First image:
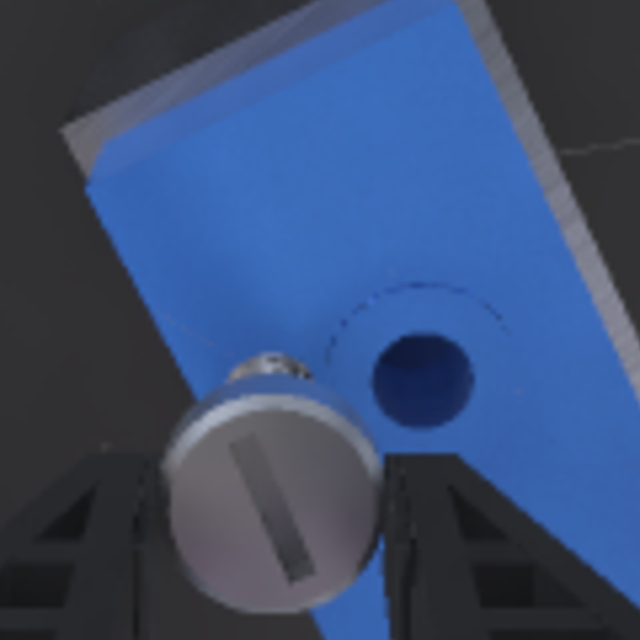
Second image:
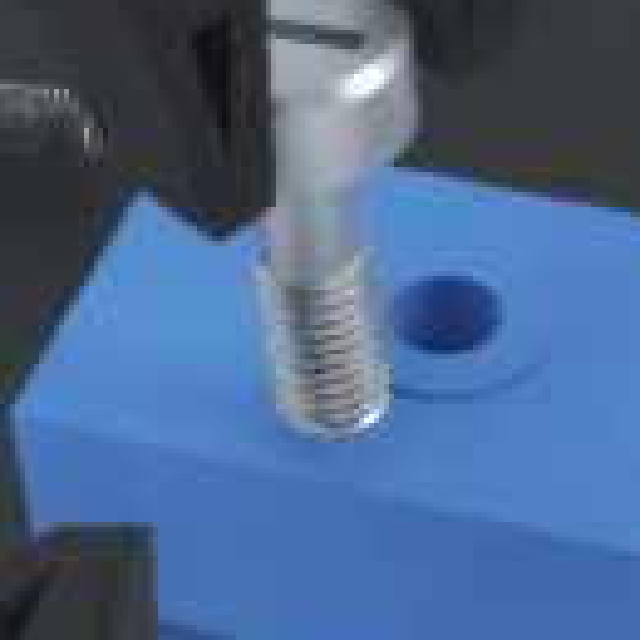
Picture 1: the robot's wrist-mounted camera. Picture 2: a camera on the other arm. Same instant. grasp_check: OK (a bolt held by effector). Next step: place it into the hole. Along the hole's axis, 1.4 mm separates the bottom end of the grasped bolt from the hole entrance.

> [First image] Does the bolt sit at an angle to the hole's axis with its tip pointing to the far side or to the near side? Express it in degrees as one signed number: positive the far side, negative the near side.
4
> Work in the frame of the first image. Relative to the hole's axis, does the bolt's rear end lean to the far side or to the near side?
Near side
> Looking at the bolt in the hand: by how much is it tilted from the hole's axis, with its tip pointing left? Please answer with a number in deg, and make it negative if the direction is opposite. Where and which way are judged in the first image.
1
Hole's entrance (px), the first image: (422, 381)
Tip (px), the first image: (271, 399)
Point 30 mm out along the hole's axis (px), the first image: (448, 485)
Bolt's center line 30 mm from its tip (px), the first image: (272, 482)
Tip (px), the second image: (333, 400)
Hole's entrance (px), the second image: (444, 314)
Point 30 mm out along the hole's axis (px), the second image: (440, 44)
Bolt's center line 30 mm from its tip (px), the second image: (296, 115)
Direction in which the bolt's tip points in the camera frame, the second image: [0.05, 0.72, 0.69]
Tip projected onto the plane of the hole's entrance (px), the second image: (334, 412)
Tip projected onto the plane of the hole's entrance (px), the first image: (271, 395)
